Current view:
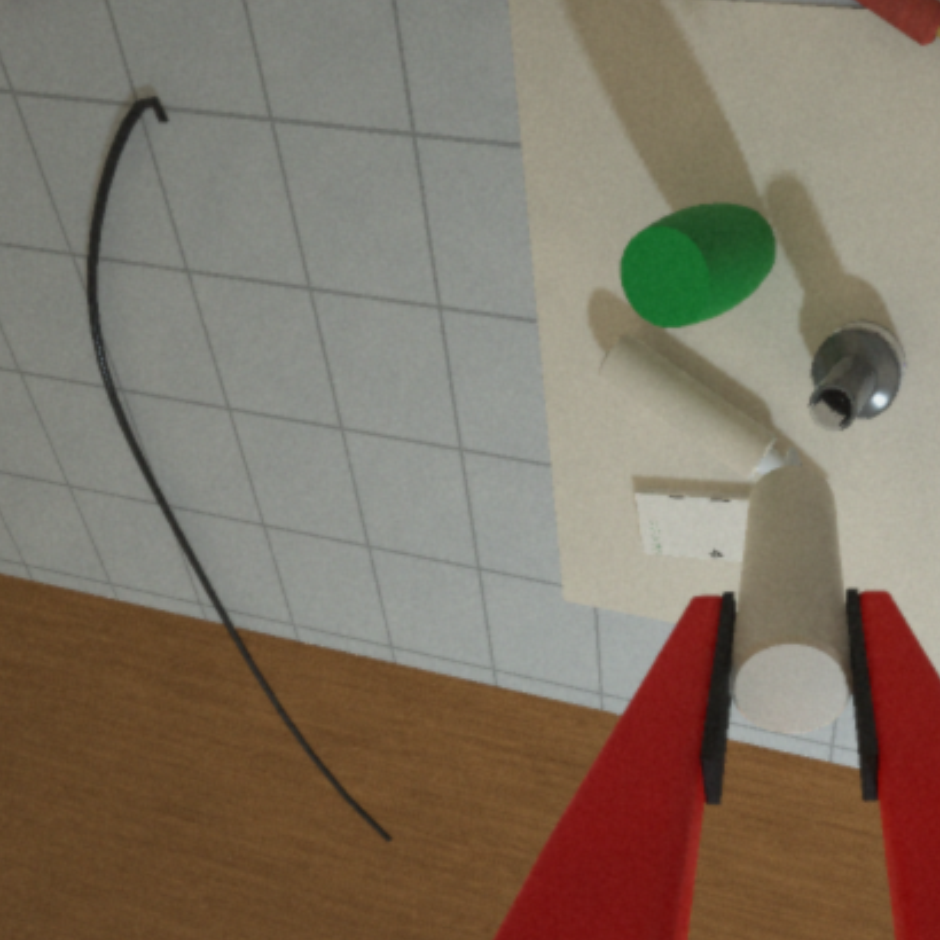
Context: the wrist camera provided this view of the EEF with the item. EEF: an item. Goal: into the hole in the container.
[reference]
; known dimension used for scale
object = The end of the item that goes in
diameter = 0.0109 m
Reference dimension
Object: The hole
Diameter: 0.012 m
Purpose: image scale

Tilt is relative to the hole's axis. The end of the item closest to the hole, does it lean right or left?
It leans left.

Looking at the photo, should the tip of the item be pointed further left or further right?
It should be pointed further right.

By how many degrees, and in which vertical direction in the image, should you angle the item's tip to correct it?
2° down

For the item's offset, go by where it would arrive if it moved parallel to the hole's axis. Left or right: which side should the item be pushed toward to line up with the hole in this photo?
right

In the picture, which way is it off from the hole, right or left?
left

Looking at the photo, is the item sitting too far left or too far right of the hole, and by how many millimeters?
Too far left, 1.6 mm

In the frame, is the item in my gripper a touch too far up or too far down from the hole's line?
up
